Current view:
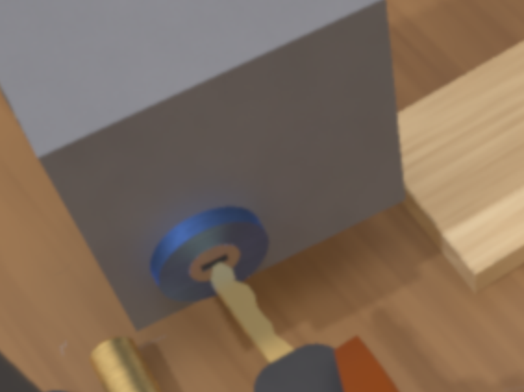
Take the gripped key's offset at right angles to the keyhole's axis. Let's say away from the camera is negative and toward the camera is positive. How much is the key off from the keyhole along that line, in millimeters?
+1.5 mm

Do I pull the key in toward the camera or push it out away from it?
Push it out away from the camera, 1.5 mm.

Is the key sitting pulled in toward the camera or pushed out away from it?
Pulled in toward the camera, 1.5 mm.

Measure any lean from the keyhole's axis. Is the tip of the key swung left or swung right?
It's swung left.

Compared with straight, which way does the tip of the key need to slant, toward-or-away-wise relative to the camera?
Toward the camera
